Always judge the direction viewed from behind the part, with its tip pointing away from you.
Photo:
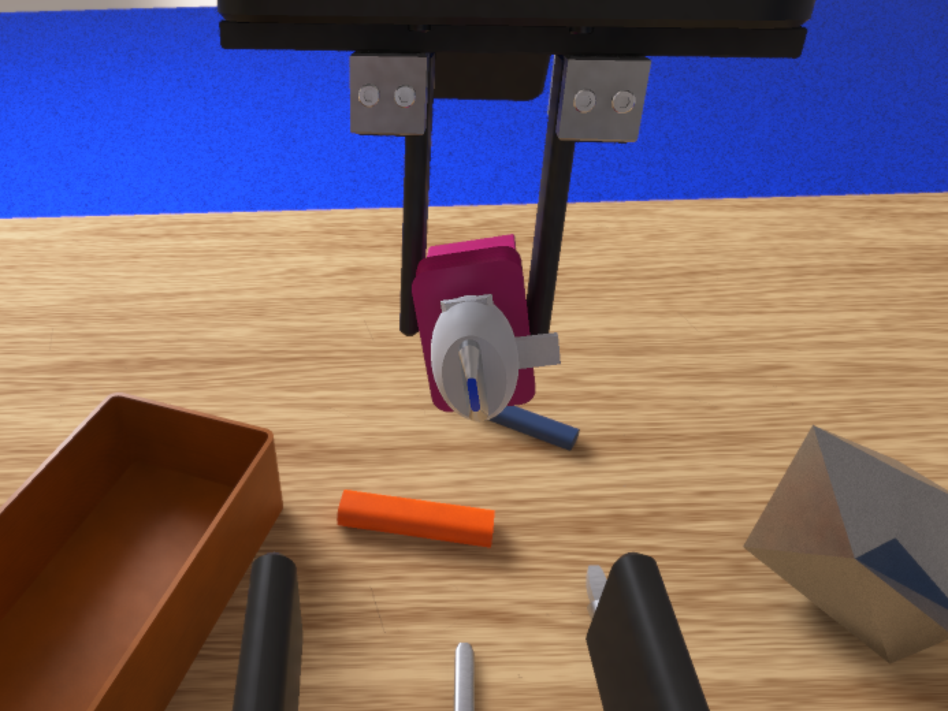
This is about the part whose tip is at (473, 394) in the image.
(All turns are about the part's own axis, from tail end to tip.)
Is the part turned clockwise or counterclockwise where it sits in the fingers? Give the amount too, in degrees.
Clockwise, 12 degrees

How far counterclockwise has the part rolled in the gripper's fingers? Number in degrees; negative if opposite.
-12
